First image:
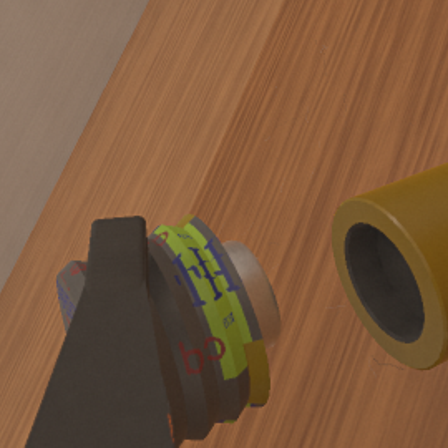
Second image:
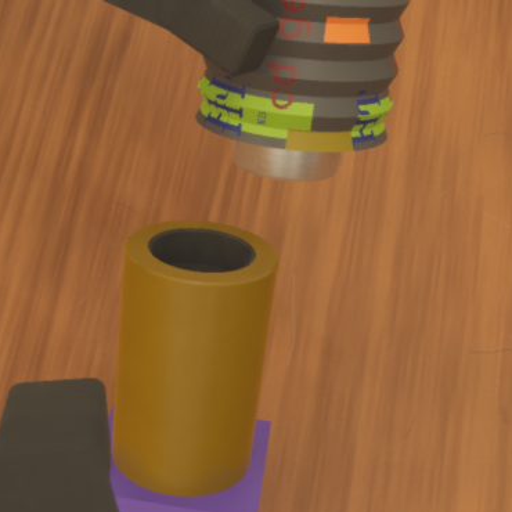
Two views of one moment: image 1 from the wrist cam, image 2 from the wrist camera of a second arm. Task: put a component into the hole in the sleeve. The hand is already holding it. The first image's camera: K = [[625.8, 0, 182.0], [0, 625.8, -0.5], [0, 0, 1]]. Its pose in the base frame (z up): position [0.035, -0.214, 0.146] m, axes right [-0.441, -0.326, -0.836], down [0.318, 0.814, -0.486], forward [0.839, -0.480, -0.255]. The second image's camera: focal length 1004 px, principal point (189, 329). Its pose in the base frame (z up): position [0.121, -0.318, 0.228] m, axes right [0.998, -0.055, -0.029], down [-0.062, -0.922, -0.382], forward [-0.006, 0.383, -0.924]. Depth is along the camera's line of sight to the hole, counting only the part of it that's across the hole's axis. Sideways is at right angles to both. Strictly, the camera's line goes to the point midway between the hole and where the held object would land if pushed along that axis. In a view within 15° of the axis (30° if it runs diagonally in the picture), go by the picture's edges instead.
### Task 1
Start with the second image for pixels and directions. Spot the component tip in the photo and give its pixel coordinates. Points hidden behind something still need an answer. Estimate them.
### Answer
(285, 165)
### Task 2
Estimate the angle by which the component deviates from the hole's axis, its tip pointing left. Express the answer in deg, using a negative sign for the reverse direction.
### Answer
-1
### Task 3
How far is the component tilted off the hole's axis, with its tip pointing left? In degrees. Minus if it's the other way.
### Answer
-1
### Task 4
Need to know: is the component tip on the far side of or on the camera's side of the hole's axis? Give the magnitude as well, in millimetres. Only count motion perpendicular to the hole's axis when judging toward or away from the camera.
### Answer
2 mm to the camera's side
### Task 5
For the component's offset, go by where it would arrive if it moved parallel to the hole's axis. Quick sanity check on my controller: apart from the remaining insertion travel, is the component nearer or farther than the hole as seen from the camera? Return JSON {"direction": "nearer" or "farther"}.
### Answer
{"direction": "nearer"}
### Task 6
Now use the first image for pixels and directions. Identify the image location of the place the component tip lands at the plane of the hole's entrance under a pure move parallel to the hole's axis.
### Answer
(335, 256)
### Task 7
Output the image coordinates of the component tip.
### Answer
(253, 289)
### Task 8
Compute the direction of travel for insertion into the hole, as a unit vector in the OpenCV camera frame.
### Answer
[0.91, -0.18, 0.37]
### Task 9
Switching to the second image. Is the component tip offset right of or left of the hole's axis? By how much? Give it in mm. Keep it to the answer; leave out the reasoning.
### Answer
13 mm right
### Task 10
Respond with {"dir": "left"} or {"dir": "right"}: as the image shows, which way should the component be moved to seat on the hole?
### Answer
{"dir": "left"}
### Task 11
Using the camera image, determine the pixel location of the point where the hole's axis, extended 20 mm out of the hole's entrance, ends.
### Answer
(213, 140)
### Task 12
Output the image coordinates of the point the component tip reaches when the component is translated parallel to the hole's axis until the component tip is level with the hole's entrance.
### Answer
(272, 261)
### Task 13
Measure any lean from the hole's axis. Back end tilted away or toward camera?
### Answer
away
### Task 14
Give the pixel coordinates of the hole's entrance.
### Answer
(201, 249)
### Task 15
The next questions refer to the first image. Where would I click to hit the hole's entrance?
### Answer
(381, 281)
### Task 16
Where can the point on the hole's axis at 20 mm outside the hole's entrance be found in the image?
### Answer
(278, 326)
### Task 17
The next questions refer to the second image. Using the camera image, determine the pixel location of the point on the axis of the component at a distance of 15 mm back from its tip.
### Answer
(297, 75)
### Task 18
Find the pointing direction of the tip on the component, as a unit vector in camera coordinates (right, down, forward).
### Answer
[-0.08, 0.90, 0.43]
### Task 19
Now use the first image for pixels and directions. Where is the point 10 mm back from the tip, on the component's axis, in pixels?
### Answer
(202, 313)
